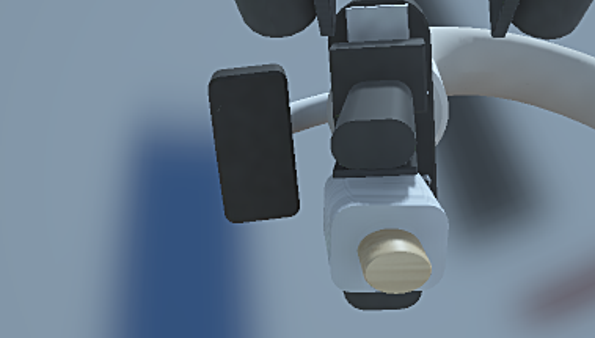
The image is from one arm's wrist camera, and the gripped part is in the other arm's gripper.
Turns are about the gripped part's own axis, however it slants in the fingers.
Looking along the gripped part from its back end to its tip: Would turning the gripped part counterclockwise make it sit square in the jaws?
No
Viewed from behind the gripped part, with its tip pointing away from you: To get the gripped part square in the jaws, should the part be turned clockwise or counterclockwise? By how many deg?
6° clockwise
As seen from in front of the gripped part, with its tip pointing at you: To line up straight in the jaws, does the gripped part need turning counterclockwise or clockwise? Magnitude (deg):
6° counterclockwise
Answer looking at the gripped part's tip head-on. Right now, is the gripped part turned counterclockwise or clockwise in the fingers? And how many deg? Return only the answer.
6° clockwise
